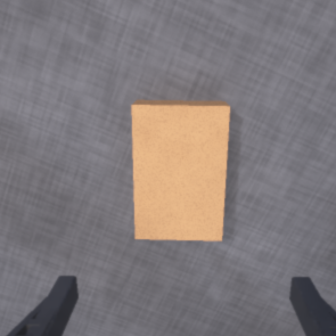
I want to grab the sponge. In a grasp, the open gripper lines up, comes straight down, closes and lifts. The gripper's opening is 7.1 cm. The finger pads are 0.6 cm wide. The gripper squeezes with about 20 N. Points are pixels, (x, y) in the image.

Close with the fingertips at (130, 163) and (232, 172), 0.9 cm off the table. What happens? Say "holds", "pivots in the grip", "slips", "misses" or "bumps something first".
holds
